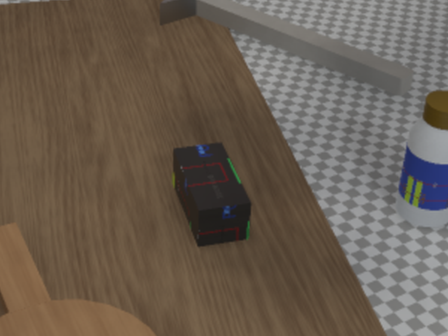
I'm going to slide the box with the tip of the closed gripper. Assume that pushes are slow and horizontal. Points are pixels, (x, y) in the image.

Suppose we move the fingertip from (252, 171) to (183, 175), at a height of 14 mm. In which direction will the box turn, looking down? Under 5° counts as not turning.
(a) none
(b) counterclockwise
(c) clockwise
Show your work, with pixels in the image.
In the image, it goes mostly left.
The center of mass is at (210, 192).
The push's line passes above the center of mass.
Pushing left, above the center of mass, turns it counterclockwise.
Answer: b
